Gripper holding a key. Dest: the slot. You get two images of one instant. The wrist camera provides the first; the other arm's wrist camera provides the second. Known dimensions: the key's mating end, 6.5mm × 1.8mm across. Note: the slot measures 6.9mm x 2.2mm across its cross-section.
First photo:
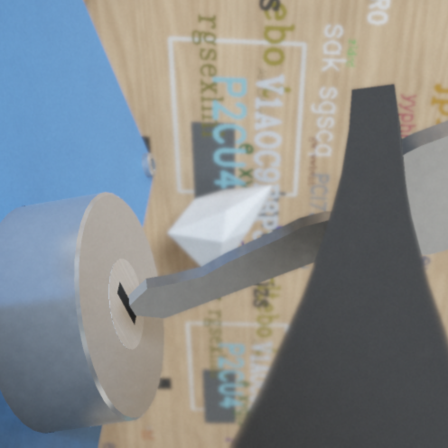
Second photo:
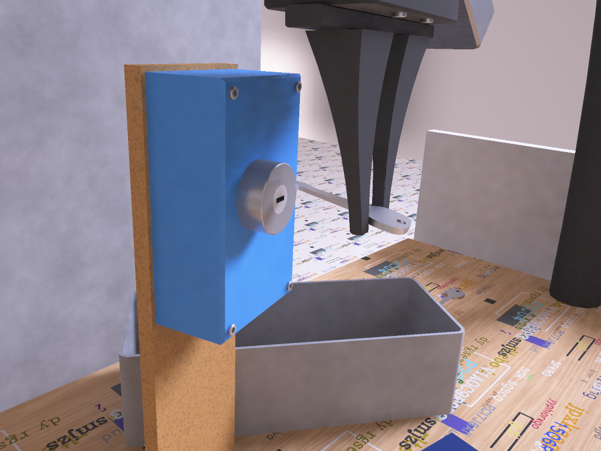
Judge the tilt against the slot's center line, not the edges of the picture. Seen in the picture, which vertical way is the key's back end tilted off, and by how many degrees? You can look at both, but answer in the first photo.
Up, 12°
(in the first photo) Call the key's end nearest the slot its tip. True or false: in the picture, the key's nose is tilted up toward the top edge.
False
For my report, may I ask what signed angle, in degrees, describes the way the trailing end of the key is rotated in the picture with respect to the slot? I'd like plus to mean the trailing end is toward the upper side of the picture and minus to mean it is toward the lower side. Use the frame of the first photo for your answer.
+12°
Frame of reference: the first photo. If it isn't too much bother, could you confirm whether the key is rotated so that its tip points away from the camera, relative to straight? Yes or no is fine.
No
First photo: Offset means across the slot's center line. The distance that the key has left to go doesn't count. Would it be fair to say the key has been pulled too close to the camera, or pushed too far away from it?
pulled
